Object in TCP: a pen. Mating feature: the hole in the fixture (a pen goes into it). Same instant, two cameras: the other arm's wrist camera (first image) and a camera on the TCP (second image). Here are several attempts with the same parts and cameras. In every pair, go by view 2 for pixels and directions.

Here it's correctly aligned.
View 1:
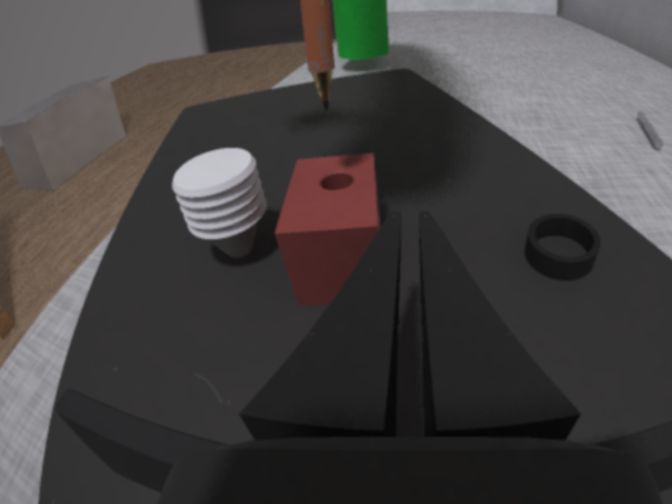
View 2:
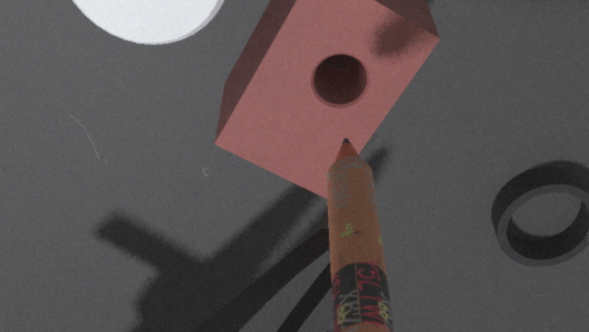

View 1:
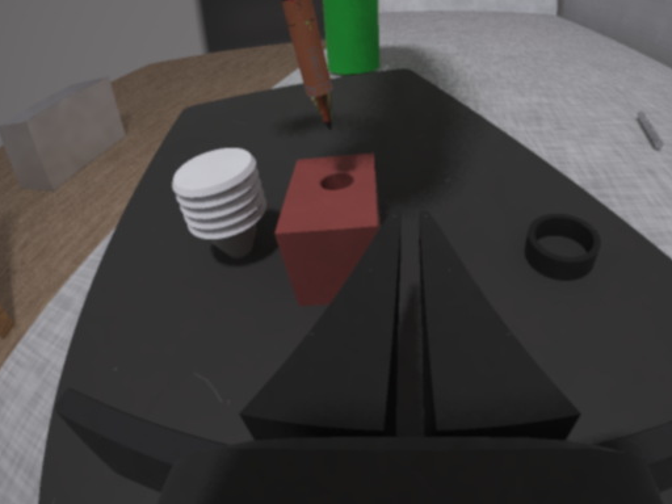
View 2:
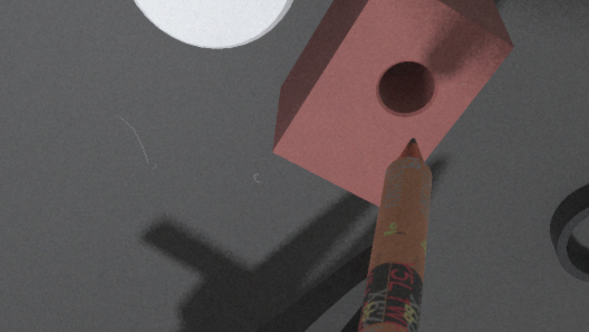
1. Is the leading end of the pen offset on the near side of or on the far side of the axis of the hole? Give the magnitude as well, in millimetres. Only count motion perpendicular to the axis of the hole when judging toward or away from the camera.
far side, 1 mm

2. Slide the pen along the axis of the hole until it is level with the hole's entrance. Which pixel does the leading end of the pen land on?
x=406, y=93
